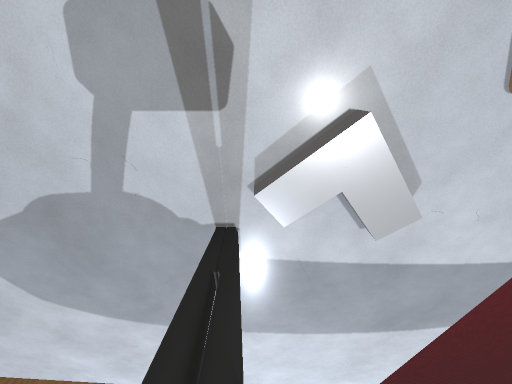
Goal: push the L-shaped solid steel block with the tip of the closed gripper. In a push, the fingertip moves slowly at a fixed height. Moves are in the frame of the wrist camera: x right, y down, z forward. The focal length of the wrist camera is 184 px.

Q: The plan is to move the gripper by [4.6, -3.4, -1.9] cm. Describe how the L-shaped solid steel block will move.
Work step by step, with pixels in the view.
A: The push goes from [227, 236] to [298, 186].
In the view, it goes mostly right.
The center of mass is at [342, 184].
The push's line passes above the center of mass.
Pushing right, above the center of mass, turns it clockwise.
Answer: It slides, and turns clockwise by about 15° (seen from above).
